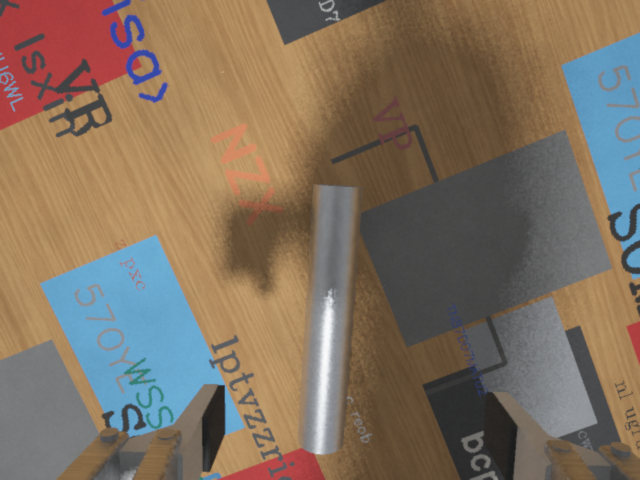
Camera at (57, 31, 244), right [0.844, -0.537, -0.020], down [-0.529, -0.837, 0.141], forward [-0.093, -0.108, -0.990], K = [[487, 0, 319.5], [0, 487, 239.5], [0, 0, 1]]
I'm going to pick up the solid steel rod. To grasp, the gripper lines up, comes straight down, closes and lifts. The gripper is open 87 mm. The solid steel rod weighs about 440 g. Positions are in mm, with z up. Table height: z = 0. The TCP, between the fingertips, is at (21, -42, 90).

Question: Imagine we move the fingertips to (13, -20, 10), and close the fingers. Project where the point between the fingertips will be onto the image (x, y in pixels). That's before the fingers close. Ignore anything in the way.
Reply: (308, 306)

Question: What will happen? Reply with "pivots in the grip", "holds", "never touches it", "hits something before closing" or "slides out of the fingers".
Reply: holds

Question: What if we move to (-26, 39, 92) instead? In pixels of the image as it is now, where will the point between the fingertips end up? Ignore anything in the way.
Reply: (100, 287)

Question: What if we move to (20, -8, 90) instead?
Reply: (297, 331)

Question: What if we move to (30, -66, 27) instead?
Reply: (391, 377)

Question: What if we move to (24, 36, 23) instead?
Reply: (262, 200)

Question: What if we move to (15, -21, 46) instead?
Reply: (310, 328)

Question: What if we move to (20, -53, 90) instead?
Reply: (368, 440)
